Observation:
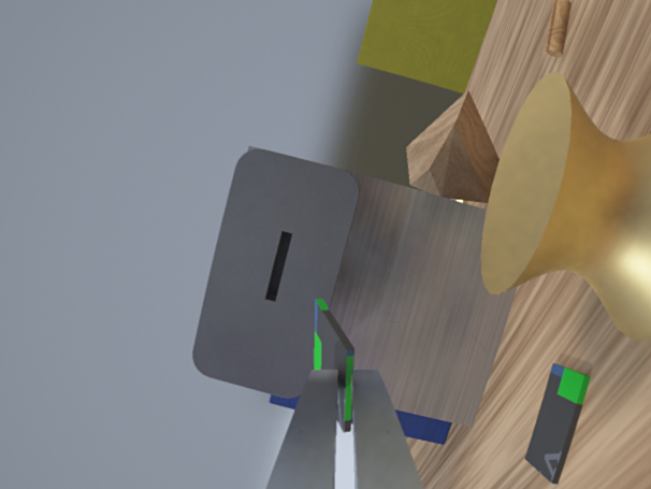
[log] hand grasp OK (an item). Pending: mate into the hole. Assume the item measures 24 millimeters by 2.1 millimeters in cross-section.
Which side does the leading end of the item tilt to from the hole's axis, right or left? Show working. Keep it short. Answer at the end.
Leading end at x=317, y=336
30 mm back along its center line: x=346, y=388
If it were straight, that would be at x=312, y=366
The difference has a component of 33.7 px right
At about 4.1 px/mm, that's 33.7 / 4.1 = 8.2 mm
Its rear end leans asin(8.2 / 30) = 16° that way, so its leading end points left
Answer: left
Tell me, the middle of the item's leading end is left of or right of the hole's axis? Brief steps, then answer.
Leading end at x=317, y=336, hole at x=278, y=266
Gap along the axis ≈ 45.5 mm
Pushed straight in, it lands at x=323, y=307
Its miss has a component of 44.4 px right
Scale that way ≈ 2.73 px/mm
Offset = 44.4 / 2.73 = 16.3 mm
Answer: right
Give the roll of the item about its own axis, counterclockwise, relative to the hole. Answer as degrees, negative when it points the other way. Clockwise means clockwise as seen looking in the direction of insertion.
15
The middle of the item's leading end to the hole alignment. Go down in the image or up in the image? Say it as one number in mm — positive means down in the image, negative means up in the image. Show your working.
Leading end at x=317, y=336, hole at x=278, y=266
Gap along the axis ≈ 45.5 mm
Pushed straight in, it lands at x=323, y=307
Its miss has a component of 41.1 px down in the image
Scale that way ≈ 2.71 px/mm
Offset = 41.1 / 2.71 = 15.2 mm
Answer: -15.2
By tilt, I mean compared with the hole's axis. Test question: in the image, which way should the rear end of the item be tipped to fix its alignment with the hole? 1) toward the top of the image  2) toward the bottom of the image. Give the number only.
1
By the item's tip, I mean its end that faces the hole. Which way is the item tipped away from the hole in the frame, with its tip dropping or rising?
rising
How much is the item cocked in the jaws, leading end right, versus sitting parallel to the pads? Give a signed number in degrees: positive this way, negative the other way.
-16
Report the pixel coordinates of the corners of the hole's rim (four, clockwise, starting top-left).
x=281, y=230, x=292, y=233, x=275, y=301, x=264, y=299
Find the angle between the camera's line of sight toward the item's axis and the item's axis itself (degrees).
29
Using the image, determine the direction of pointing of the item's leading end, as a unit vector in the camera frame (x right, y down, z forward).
[-0.27, -0.33, 0.90]
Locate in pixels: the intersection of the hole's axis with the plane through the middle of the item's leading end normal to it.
x=261, y=285
